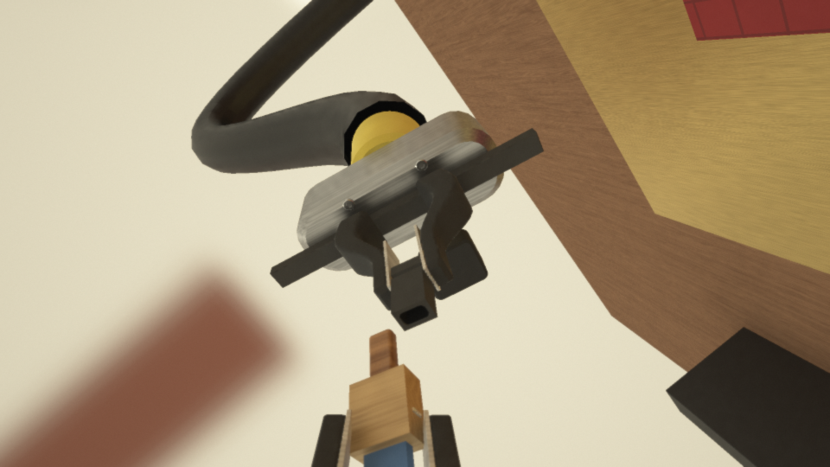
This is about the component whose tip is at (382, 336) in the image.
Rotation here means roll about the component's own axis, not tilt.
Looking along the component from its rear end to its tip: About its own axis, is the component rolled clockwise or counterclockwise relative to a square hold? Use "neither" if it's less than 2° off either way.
counterclockwise

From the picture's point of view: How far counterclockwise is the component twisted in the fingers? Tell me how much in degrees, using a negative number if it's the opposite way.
31
